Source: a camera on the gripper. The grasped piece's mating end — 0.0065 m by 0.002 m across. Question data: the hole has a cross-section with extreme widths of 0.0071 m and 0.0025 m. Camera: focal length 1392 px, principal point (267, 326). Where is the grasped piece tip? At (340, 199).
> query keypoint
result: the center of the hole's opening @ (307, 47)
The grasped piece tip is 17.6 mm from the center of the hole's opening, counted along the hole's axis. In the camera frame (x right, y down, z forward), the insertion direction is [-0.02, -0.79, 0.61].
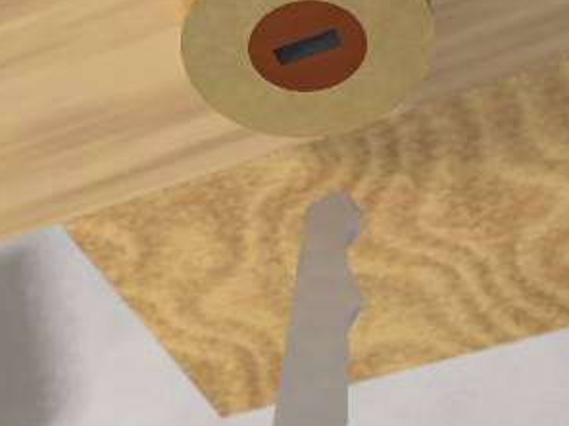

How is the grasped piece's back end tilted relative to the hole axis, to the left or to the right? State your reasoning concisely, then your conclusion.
Tip at (340, 199)
20 mm back along its center line: (320, 352)
If it were straight, that would be at (352, 360)
The difference has a component of 31.1 px to the left
At about 11.02 px/mm, that's 31.1 / 11.02 = 2.8 mm
Its back end leans asin(2.8 / 20) = 8° that way, so its tip points to the right
So: left
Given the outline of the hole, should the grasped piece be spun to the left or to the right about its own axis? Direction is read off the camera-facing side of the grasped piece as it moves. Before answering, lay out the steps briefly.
Across its tip, its midline runs from (331, 198) to (350, 200)
Matched to the hole, that would run from (331, 201) to (350, 197)
So it's rolled about 23° to the right
So: left
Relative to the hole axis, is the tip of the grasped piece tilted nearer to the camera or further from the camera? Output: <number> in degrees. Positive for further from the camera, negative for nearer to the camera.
4
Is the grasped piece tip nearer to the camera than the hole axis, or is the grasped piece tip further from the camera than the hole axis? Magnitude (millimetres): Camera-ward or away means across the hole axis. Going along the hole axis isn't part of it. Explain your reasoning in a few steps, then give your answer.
Tip at (340, 199), hole at (307, 47)
Gap along the axis ≈ 17.6 mm
Pushed straight in, it lands at (331, 79)
Its miss has a component of 33.3 px further from the camera
Scale that way ≈ 7.11 px/mm
Offset = 33.3 / 7.11 = 4.7 mm
So: 4.7 mm further
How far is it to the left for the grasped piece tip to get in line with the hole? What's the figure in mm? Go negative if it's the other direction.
2.4
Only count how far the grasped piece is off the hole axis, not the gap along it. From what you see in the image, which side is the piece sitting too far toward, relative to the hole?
The right
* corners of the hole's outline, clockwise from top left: (272, 49), (334, 28), (343, 45), (281, 66)
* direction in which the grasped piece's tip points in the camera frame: [0.12, -0.76, 0.64]
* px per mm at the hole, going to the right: 9.5
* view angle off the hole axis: 41°
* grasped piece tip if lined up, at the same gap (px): (314, 168)
